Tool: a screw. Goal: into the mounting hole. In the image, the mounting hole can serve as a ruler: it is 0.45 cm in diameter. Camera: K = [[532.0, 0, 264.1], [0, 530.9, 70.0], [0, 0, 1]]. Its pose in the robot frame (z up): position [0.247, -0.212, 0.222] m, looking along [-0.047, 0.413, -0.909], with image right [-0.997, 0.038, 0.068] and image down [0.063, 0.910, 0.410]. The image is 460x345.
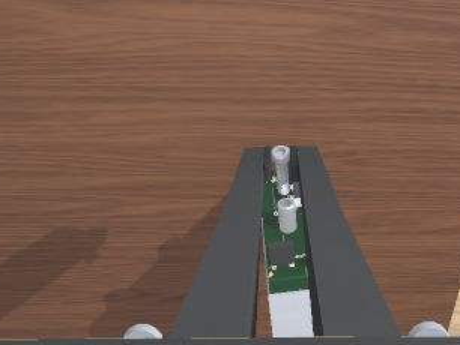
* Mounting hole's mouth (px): (286, 203)
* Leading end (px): (283, 190)
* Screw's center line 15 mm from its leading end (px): (281, 160)
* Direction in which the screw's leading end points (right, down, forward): [0.07, 0.79, 0.60]
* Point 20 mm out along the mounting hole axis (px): (282, 161)
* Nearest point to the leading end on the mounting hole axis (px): (281, 149)
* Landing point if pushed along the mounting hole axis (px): (288, 247)

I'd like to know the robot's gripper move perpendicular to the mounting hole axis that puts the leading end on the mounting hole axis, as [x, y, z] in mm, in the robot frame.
[-1.7, -0.1, -25.2]

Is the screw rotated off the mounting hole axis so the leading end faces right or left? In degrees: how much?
Left, 0.4°

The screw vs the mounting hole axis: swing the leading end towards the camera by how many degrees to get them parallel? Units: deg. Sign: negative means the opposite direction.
12.6

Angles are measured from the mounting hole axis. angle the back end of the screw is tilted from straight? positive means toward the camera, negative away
+12.6°

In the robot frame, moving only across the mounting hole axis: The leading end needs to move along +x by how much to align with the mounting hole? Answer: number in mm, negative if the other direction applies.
-1.7

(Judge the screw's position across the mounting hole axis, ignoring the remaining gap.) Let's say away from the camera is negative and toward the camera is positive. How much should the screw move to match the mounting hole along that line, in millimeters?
-25.3 mm

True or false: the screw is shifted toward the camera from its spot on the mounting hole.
True

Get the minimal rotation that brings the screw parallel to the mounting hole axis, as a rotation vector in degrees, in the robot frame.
[13, 1, 0]
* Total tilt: 12.6°
